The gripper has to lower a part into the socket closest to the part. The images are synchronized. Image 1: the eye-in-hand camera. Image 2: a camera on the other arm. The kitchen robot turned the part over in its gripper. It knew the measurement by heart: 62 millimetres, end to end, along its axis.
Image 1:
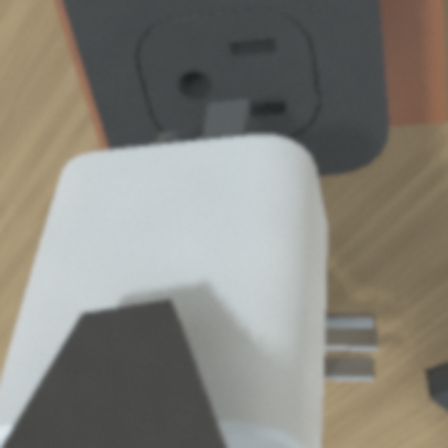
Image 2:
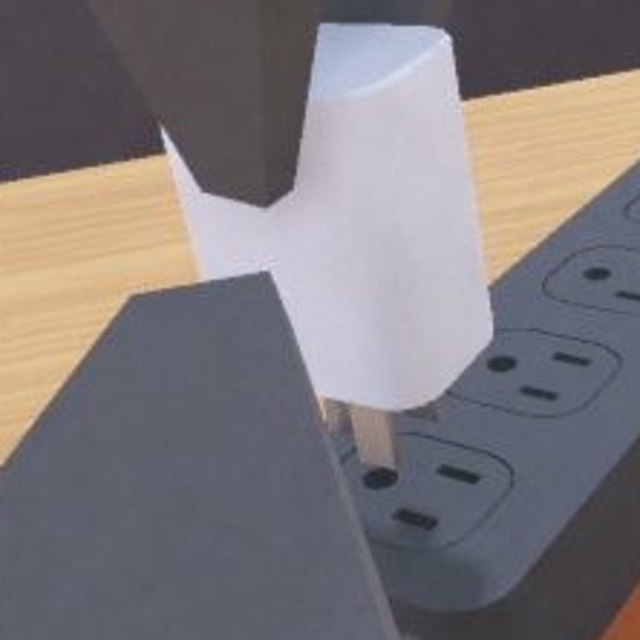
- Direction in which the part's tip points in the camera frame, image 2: [0.15, 0.88, 0.45]
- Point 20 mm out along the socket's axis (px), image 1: [219, 157]
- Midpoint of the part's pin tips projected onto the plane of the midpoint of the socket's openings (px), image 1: [212, 97]
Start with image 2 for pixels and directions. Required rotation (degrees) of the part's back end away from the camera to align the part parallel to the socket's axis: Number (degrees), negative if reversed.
1
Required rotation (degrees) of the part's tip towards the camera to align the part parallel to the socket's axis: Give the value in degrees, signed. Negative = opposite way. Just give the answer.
1
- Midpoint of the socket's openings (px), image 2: [410, 487]
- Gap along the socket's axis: 10.9 mm
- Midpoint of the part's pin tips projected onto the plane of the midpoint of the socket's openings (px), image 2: [383, 491]
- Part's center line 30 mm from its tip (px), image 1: [183, 280]
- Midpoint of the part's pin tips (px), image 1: [206, 136]
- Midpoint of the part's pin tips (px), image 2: [375, 434]
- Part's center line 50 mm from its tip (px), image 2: [313, 135]
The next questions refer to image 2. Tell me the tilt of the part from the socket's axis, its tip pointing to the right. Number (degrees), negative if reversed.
3
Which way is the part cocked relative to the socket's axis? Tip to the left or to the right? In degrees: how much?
Right, 3 degrees
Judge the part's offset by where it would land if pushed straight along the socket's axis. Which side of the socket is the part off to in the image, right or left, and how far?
Left, 4.4 mm
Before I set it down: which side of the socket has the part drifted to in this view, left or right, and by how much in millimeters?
Left, 4.4 millimeters
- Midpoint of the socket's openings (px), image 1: [228, 81]
